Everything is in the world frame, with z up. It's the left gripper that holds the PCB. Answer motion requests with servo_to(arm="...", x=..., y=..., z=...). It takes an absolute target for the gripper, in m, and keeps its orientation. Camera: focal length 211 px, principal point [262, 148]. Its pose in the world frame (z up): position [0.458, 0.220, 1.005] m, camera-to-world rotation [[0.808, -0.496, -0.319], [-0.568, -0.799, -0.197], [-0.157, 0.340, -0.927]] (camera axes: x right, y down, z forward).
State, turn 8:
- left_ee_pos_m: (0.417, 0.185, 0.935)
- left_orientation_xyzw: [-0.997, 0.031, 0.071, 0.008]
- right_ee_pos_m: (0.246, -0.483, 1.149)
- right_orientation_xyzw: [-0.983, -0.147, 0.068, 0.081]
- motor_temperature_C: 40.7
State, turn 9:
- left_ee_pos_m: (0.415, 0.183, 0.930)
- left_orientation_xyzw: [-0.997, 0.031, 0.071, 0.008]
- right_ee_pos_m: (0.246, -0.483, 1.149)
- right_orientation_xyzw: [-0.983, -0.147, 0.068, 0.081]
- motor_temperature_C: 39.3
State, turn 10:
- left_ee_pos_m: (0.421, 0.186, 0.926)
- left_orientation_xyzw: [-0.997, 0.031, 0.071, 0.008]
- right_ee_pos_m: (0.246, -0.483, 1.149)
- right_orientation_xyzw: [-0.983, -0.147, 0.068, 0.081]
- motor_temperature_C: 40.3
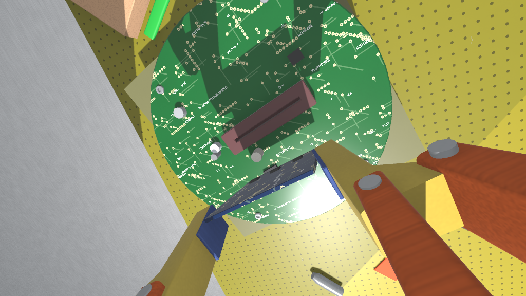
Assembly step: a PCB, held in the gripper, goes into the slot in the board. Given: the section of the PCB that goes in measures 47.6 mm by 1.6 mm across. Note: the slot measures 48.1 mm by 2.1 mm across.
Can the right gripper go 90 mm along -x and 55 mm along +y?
servo_to(arm="right", x=0.156, y=-0.428, z=1.149)
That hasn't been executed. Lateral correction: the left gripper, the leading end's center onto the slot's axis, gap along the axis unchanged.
servo_to(arm="left", x=0.425, y=0.214, z=0.926)
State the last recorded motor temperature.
40.3 C
